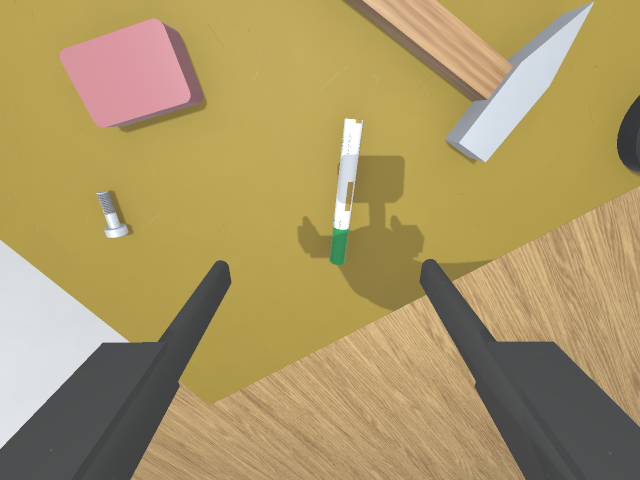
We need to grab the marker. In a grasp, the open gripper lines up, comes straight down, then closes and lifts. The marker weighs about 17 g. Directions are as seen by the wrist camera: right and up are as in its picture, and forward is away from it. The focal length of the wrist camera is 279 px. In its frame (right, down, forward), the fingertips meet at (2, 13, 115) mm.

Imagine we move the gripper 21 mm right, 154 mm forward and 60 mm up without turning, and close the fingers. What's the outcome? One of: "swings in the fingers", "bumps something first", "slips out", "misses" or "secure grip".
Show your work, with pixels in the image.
Open fingertips: (303, 192) and (384, 191)
Their height above the table: 6 mm
Way in: clear.
The fingers overlap it by 10 mm from their tips.
Width at the pads: 16 mm
Once gripped, the pads press on it head-on.
Weight: about 17 g
Center of mass: (344, 198), 6 mm horizontally from the middle of where it's gripped
The pads can hold that.
Answer: secure grip
